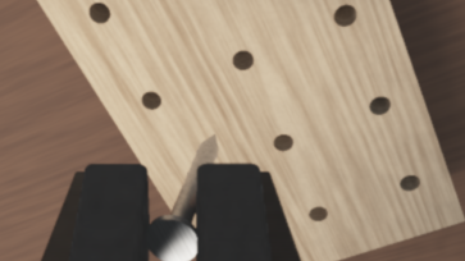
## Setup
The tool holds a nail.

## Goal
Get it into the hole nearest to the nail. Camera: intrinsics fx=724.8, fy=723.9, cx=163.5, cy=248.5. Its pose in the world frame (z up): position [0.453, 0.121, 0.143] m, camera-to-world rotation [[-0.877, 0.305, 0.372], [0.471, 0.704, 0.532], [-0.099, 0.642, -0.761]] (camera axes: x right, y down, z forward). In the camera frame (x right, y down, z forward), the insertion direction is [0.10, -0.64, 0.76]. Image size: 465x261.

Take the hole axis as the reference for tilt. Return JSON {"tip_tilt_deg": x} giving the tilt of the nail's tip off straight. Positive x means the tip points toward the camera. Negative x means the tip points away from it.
{"tip_tilt_deg": -3}

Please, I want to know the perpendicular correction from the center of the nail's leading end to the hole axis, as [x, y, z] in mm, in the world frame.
[-2.2, 4.4, 0.0]

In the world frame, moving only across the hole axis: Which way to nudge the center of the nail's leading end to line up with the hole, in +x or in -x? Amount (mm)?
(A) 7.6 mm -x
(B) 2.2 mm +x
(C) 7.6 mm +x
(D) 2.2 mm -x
D

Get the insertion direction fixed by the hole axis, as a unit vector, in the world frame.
[0.00, 0.00, -1.00]

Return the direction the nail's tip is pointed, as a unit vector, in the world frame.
[-0.10, 0.12, -0.99]

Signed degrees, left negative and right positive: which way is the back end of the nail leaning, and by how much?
-8°

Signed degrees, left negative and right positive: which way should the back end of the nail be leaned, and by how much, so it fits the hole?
+8°

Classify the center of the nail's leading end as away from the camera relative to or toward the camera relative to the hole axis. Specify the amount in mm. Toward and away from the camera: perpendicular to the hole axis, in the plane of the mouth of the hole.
2.8 mm toward

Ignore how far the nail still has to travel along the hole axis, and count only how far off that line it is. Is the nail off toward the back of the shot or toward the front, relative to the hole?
Toward the front

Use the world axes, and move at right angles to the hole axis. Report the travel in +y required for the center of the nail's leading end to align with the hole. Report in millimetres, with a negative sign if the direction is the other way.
4.4

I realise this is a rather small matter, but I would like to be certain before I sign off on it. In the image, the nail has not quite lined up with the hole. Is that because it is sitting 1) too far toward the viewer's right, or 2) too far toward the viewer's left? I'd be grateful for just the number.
2

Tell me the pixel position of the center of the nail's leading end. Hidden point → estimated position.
(214, 135)

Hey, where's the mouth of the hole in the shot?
(243, 60)

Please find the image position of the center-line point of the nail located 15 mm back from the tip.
(193, 186)

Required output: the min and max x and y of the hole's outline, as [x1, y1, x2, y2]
[232, 50, 254, 70]

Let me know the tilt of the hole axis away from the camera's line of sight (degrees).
25

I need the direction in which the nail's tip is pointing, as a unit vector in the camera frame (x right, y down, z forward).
[0.24, -0.58, 0.78]

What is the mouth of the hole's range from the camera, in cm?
14.0 cm

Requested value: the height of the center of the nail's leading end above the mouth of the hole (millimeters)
31.9

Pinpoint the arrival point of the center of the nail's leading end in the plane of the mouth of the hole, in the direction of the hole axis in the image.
(222, 45)

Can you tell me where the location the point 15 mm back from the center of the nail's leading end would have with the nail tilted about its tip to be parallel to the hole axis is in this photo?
(209, 193)
